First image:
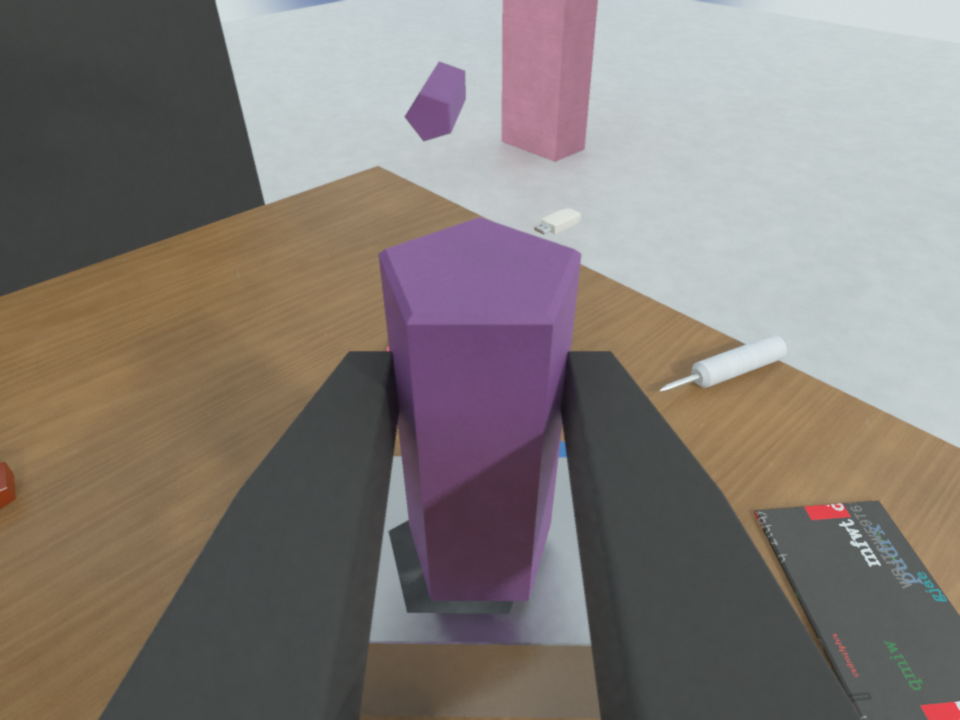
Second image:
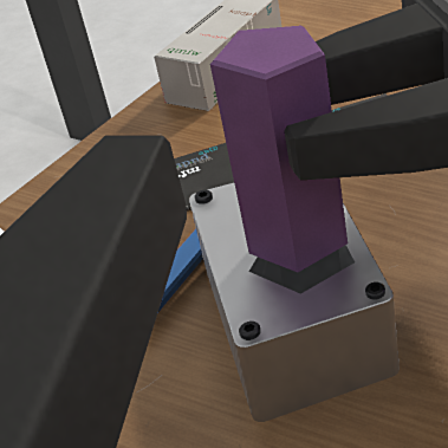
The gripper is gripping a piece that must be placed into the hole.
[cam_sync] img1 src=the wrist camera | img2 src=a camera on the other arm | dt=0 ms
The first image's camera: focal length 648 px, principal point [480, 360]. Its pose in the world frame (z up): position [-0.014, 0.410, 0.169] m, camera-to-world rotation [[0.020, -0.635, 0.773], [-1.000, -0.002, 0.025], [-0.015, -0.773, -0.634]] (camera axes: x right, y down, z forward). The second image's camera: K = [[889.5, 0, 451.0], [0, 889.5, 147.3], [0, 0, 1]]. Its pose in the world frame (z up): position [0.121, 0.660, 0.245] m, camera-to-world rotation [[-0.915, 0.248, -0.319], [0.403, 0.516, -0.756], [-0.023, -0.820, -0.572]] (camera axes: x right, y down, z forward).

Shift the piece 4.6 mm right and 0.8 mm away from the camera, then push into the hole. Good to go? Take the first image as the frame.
Not yet. That move goes the wrong way. Shift the piece 4.6 mm left and 0.8 mm away from the camera. Then slide it straight in.
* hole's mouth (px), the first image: [461, 552]
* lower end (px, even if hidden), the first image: [479, 546]
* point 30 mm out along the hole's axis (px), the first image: [456, 470]
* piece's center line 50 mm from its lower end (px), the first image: [479, 391]
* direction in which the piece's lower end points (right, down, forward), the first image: [0.00, 0.77, 0.63]
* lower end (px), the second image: [299, 240]
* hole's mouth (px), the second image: [302, 255]
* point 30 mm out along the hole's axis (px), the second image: [292, 188]
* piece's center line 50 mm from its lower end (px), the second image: [280, 123]
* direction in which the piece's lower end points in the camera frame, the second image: [0.03, 0.83, 0.56]
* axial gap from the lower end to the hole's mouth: 3.0 mm
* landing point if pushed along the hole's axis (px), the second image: [300, 247]
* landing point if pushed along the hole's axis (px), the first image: [480, 554]
